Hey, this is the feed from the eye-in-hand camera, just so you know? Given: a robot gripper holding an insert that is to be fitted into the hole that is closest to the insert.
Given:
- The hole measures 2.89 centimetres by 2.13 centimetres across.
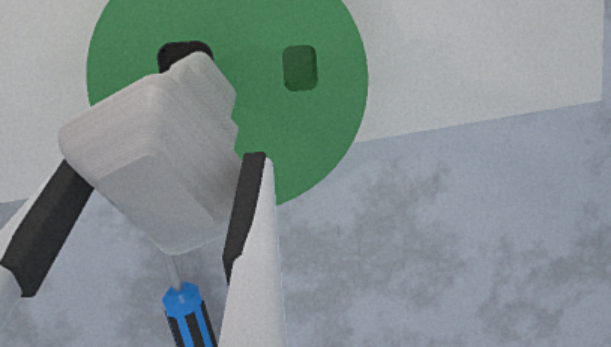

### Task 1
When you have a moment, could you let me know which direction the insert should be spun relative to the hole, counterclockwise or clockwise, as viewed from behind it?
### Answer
Clockwise

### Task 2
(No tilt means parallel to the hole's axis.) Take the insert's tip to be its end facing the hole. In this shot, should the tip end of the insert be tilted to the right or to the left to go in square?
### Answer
It should be tilted to the left.

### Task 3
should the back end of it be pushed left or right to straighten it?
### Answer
right

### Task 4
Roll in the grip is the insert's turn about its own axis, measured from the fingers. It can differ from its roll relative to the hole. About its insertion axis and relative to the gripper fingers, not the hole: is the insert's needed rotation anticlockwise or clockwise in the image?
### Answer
clockwise

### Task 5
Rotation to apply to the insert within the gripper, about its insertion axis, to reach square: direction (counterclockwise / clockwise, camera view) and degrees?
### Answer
clockwise, 28°

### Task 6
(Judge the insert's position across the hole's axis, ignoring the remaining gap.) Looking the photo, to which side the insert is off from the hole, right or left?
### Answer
Right

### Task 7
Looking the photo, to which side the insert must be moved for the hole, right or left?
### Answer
Left

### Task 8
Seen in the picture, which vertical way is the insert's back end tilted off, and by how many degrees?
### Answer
Down, 17°
